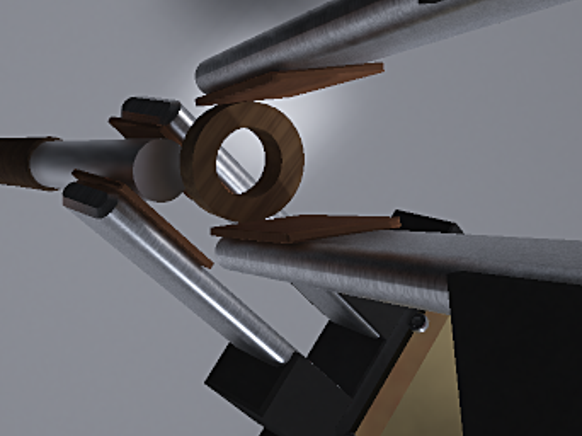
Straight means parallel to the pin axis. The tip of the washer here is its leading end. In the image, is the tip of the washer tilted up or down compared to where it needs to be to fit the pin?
up
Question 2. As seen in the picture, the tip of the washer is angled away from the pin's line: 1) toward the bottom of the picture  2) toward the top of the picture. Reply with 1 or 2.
2
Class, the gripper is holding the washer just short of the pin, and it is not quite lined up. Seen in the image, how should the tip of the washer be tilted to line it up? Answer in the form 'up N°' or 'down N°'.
down 3°
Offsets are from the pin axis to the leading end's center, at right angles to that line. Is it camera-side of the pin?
No.
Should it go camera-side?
Yes.
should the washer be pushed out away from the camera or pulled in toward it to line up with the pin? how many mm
pulled in toward the camera, 11.9 mm
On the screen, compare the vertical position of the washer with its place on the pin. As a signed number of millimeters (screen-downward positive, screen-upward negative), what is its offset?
-2.4 mm
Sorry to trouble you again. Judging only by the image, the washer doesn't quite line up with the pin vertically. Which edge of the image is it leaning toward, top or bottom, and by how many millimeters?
Top, 2.4 mm
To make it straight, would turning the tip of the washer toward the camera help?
Yes
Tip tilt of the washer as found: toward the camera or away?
As found, the tip is tilted 7° away from the camera.
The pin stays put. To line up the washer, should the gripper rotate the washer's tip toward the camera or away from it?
Rotate the tip 7° toward the camera.
